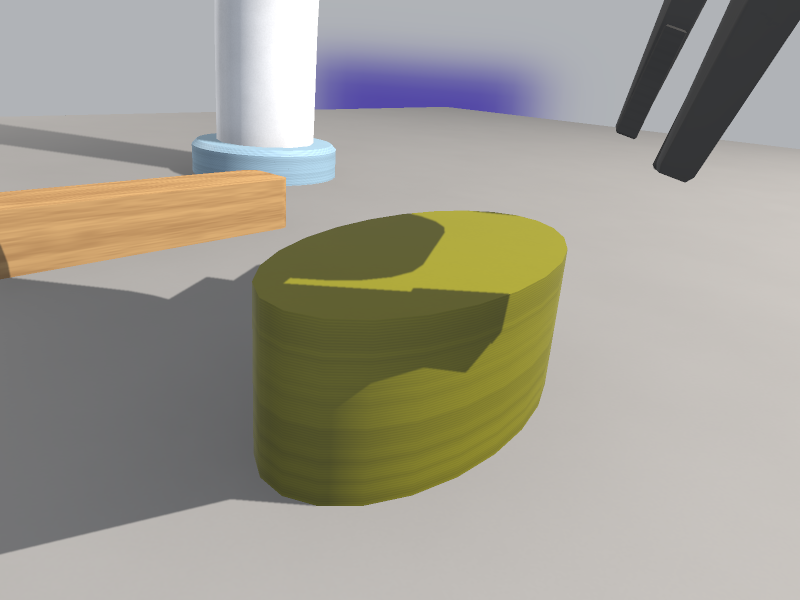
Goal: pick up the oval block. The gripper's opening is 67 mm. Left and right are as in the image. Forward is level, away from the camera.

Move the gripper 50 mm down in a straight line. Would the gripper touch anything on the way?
No.
